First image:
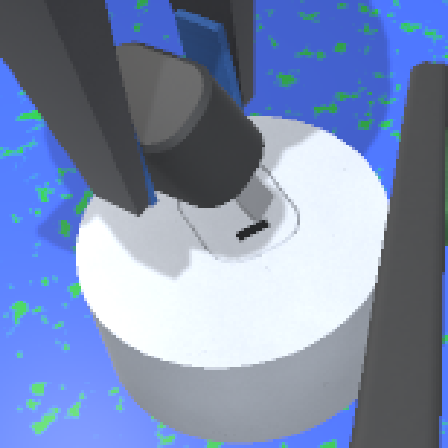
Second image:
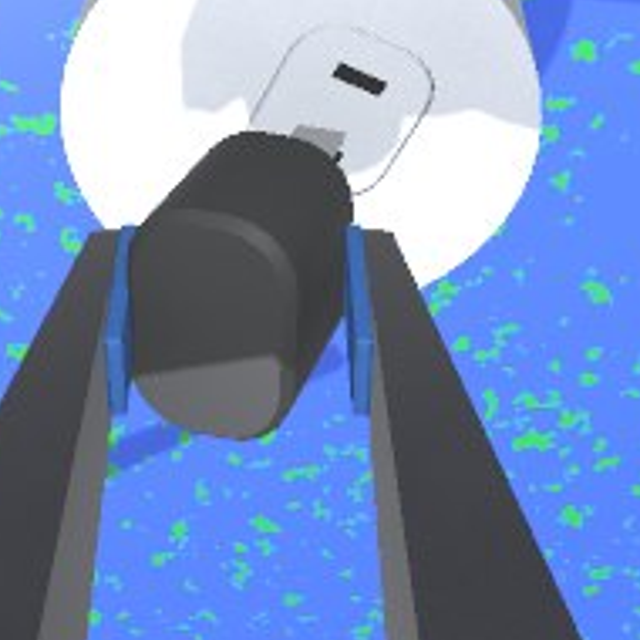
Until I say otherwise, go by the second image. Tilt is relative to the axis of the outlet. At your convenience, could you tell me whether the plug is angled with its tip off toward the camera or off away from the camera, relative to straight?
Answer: Away
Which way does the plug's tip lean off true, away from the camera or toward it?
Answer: Away
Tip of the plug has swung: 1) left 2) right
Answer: 2
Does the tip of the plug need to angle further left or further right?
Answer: Further left
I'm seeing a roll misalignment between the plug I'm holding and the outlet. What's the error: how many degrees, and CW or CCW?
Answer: 26° CCW
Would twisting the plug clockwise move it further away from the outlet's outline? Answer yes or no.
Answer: No
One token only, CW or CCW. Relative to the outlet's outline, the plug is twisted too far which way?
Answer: CCW
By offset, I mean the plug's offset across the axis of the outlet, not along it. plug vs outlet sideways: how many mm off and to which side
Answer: 2.5 mm, left
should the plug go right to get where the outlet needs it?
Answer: yes
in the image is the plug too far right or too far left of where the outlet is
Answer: too far left
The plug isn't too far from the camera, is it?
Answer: Yes, it is.
